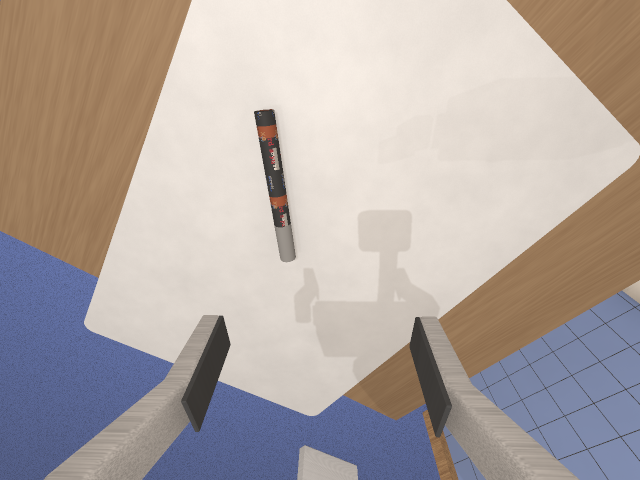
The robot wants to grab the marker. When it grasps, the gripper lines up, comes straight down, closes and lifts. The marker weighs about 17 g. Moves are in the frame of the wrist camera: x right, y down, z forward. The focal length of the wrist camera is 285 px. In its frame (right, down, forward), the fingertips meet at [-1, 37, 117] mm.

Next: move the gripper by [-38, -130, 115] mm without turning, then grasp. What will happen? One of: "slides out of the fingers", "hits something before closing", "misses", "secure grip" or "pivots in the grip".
secure grip

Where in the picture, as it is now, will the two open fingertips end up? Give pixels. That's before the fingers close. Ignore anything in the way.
[227, 127] and [319, 125]

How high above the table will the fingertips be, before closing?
5 mm
